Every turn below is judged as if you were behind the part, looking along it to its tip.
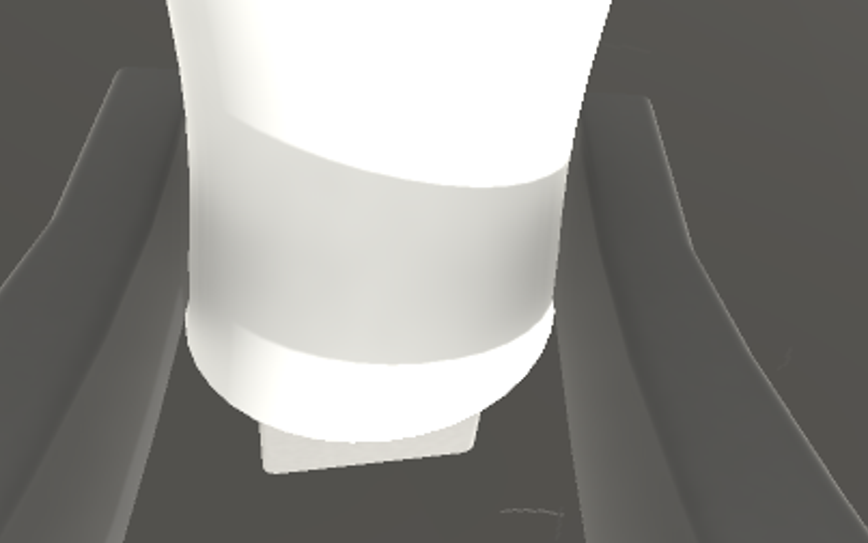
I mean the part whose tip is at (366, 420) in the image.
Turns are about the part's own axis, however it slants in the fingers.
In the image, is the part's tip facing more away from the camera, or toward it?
Away
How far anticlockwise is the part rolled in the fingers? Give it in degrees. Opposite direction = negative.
8
